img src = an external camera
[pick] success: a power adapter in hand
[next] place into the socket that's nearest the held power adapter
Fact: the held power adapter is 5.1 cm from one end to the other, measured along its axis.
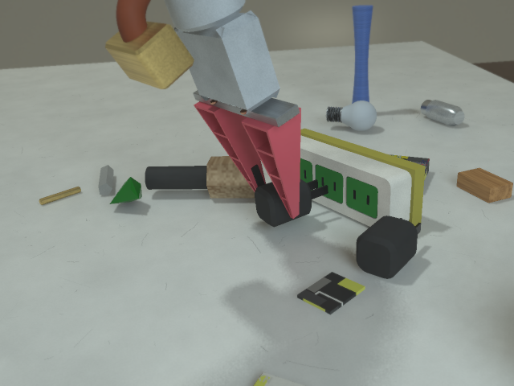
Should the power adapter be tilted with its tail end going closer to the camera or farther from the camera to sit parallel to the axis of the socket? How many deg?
closer, 8.0 degrees
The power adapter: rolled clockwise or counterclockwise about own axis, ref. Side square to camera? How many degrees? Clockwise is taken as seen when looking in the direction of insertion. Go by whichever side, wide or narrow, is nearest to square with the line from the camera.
clockwise, 30.1 degrees
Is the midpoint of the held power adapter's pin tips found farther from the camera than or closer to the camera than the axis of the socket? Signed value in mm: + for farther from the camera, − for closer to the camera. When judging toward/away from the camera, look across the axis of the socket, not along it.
-0.9
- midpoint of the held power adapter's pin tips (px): (322, 186)
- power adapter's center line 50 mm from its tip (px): (263, 207)
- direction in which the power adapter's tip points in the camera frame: [0.87, -0.30, 0.40]
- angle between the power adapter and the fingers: 76.3 degrees
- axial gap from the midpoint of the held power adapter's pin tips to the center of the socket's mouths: 6.6 mm
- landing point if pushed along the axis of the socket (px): (329, 183)
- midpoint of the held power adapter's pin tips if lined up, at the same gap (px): (322, 186)
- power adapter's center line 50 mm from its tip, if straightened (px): (268, 206)
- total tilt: 8.0 degrees
